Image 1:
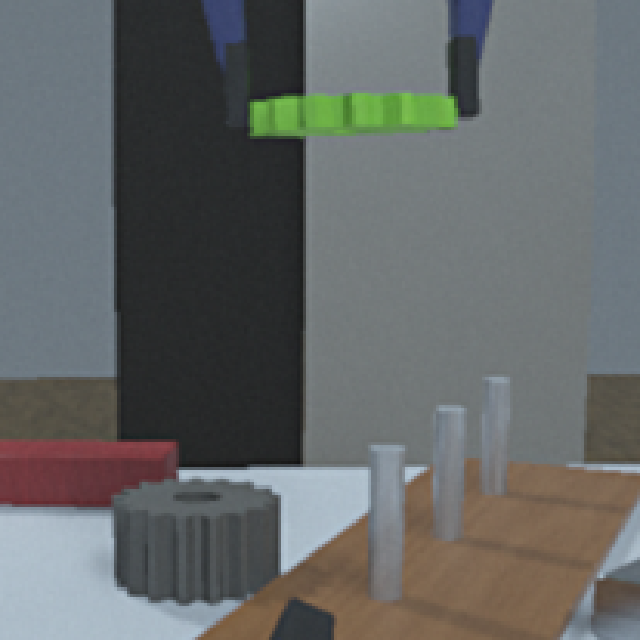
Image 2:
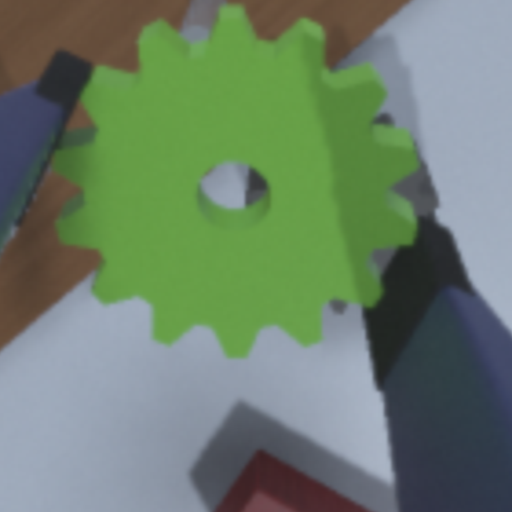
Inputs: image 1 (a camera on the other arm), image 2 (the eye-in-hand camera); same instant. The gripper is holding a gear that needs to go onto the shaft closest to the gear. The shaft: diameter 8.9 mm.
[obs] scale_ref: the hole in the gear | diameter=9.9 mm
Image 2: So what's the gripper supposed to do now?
Swing the gear's back end 2° up in the image, pivoting on its leading end. Move the gear 11.3 mm left and 1.8 mm down in the image. Then slide it straight on.
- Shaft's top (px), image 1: [387, 448]
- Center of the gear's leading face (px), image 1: [353, 130]
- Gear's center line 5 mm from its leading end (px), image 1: [352, 109]
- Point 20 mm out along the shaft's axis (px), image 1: [388, 368]
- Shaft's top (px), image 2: [196, 46]
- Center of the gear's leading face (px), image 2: [234, 175]
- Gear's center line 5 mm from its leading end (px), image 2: [234, 190]
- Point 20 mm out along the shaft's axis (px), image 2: [188, 72]
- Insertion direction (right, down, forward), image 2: [0.09, -0.24, 0.97]
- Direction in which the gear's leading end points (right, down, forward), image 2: [0.06, -0.28, 0.96]
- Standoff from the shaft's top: 77.5 mm
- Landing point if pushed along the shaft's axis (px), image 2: [251, 39]
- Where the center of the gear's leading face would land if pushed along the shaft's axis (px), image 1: [350, 453]
